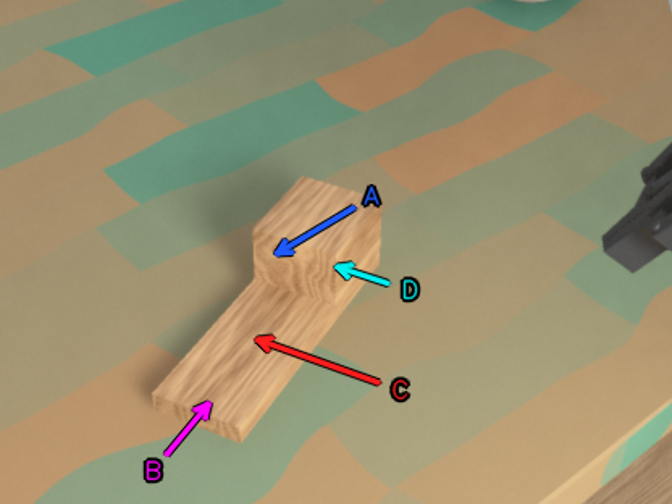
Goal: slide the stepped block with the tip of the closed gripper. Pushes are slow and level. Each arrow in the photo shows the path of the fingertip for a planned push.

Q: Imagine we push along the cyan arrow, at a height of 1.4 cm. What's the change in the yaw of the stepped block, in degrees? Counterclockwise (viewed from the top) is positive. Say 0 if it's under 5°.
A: 12

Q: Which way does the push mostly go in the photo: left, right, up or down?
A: left

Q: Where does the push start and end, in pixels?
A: From (387, 283) to (337, 267)
